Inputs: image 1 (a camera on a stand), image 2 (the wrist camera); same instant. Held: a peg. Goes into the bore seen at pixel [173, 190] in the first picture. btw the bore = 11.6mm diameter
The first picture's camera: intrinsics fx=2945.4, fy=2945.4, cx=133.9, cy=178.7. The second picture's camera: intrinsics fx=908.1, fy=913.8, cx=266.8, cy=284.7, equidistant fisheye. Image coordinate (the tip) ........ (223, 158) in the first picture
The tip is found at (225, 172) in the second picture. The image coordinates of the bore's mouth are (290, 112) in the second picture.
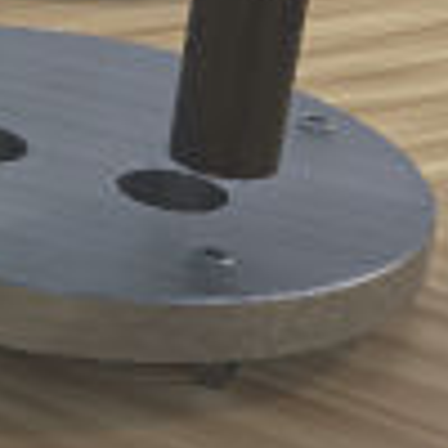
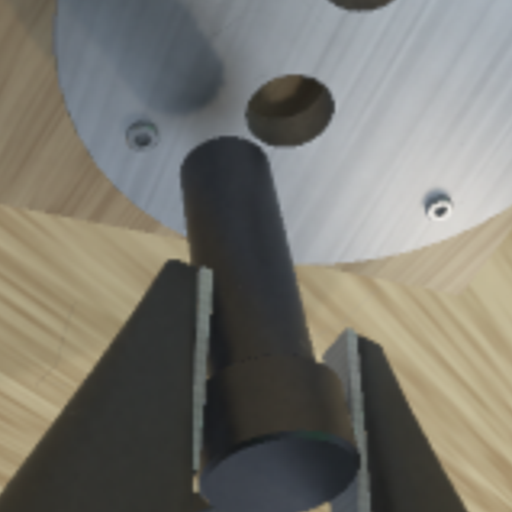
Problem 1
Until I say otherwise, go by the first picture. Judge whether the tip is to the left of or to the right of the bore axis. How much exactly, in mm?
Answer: 4.4 mm right
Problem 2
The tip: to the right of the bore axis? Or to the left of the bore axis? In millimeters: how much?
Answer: 4.4 mm right
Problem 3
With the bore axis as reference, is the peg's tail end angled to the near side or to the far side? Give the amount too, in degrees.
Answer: 0°
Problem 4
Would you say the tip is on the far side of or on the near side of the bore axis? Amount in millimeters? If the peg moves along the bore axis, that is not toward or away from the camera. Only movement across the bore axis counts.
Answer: 8.6 mm to the near side
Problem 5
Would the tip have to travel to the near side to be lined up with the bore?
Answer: no
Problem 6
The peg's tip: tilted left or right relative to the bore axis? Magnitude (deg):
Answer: 0°
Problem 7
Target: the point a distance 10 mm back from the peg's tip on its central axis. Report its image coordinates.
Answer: (239, 62)
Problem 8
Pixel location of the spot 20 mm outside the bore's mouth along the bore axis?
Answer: (203, 4)
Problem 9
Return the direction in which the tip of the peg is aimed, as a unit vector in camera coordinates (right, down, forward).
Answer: [-0.14, 0.92, 0.35]
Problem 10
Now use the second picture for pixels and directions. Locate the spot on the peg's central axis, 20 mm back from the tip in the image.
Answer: (246, 293)
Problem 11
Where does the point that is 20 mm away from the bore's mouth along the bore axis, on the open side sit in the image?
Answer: (320, 219)
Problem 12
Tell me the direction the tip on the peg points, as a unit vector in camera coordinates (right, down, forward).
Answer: [-0.15, -0.73, 0.67]
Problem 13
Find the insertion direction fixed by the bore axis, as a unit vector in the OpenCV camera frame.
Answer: [-0.15, -0.73, 0.67]
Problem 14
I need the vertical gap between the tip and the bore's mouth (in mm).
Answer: 7.4
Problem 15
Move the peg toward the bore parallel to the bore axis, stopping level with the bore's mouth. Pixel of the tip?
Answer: (218, 135)
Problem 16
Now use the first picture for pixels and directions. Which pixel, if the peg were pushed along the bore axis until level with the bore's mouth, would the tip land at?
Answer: (211, 227)
